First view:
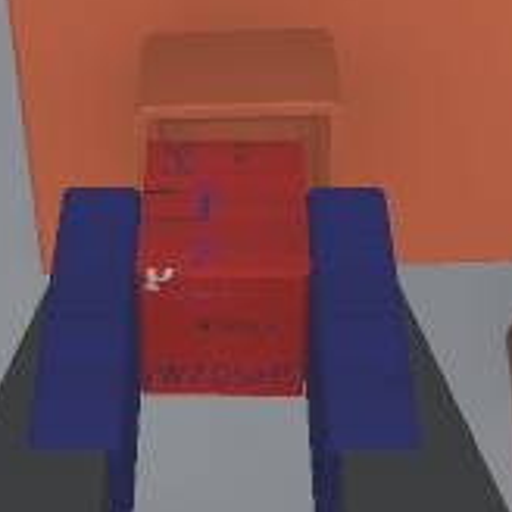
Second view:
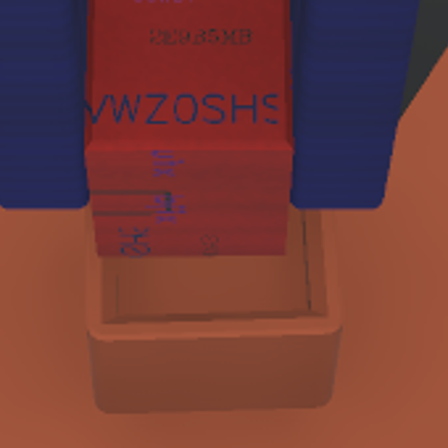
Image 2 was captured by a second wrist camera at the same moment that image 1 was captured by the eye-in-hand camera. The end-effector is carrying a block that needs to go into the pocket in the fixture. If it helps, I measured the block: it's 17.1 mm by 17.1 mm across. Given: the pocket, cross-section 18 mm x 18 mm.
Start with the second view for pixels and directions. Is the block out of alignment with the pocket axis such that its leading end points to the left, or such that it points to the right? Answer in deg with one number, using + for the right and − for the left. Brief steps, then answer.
Leading end at (191, 173)
20 mm back along its center line: (189, 75)
If it were straight, that would be at (191, 64)
The difference has a component of 1.8 px to the left
At about 11.77 px/mm, that's 1.8 / 11.77 = 0.2 mm
Its rear end leans asin(0.2 / 20) = 1° that way, so its leading end points to the right
Answer: 1
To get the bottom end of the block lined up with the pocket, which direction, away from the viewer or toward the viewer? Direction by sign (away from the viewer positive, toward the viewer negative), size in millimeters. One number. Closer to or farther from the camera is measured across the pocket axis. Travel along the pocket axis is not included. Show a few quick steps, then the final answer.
The second view: leading end at (191, 173), pocket at (210, 219)
The first view: leading end at (225, 200), pocket at (240, 194)
Let g be the gap along the axis, d the offset away from the second view's camera, and s the offset to the right in the second view
s ≈ -1.9 mm
In the second view it looks 4.2 mm out along the axis: 0.44 g + 0.9 d + 0.01 s = 4.2
In the first view it looks 0.6 mm out along the axis: 0.54 g - 0.84 d + 0.02 s = 0.6
Solving: g = 4.8 mm, d = 2.3 mm
Answer: -2.3
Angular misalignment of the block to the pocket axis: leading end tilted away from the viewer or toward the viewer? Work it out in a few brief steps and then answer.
Leading end at (191, 173)
20 mm back along its center line: (189, 75)
If it were straight, that would be at (191, 64)
The difference has a component of 10.7 px toward the viewer
At about 10.16 px/mm, that's 10.7 / 10.16 = 1.1 mm
Its rear end leans asin(1.1 / 20) = 3° that way, so its leading end points away from the viewer
Answer: away
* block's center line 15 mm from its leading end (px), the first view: (223, 283)
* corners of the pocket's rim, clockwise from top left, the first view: (159, 130), (317, 125), (317, 254), (168, 259)
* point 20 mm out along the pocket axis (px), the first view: (242, 295)
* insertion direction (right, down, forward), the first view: [0.01, -0.58, 0.81]
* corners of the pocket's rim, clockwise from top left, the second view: (113, 138), (300, 132), (311, 303), (117, 309)
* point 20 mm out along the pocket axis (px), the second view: (212, 116)
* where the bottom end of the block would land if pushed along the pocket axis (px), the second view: (191, 197)
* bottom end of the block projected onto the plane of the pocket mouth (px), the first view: (225, 177)
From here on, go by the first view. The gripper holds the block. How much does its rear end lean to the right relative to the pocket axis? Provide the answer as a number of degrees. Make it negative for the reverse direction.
0
